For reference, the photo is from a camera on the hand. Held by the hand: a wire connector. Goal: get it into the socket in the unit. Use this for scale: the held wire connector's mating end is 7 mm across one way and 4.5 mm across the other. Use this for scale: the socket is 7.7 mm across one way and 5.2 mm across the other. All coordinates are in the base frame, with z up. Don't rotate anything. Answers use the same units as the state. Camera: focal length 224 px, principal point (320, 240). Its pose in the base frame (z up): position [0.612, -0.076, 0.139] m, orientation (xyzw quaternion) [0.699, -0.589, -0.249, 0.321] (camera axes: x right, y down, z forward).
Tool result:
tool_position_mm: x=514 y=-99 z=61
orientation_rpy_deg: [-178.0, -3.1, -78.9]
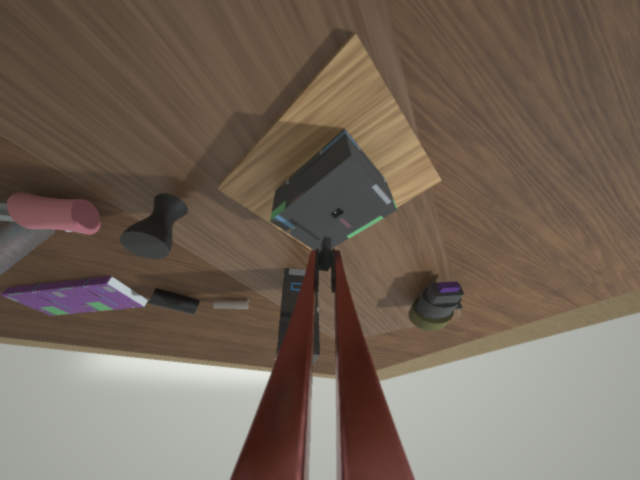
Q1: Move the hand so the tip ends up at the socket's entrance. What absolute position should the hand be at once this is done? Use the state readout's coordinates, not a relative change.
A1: x=526 y=-104 z=49
